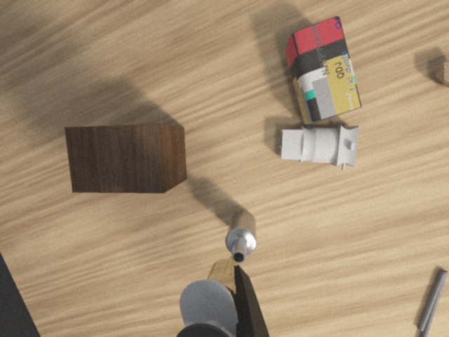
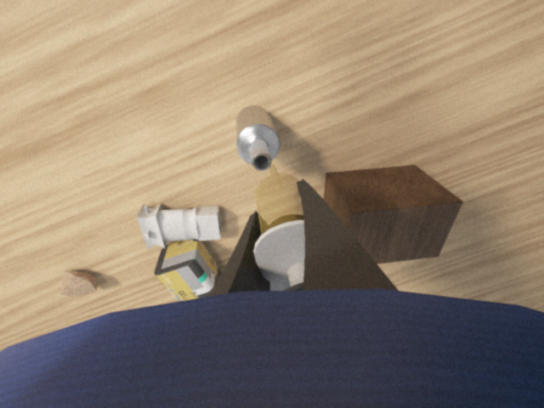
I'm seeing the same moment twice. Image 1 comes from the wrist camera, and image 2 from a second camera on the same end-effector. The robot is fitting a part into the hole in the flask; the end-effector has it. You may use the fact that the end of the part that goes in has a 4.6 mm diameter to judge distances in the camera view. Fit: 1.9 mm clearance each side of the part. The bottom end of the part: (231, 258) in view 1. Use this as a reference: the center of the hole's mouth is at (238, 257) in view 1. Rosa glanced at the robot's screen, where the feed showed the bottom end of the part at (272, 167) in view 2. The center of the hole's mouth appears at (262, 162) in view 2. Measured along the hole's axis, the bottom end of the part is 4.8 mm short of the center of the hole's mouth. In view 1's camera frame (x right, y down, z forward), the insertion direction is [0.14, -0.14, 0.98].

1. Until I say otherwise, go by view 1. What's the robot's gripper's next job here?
Swing the part's rear end 5° away from the viewer, pivoting on its tip. Shift the part 5.3 mm to the right. Then guide it straight in.
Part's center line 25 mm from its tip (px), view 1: (226, 276)
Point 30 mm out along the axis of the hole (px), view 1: (235, 282)
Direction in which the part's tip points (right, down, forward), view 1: [0.15, -0.05, 0.99]
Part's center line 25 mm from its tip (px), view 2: (279, 194)
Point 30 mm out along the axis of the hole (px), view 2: (267, 189)
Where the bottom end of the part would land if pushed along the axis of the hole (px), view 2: (271, 164)
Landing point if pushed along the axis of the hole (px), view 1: (232, 255)
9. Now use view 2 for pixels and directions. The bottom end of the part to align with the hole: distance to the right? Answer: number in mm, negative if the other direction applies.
-4.8
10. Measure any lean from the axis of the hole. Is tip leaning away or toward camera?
toward
